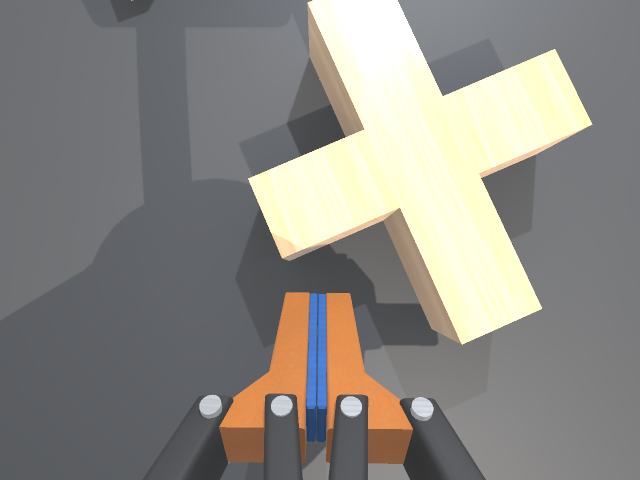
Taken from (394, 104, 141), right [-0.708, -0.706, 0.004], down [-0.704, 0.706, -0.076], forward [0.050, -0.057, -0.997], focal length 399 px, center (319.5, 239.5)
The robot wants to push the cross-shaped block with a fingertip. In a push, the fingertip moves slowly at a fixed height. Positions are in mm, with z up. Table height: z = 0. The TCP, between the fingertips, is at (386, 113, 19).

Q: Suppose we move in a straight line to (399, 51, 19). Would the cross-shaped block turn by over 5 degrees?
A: No
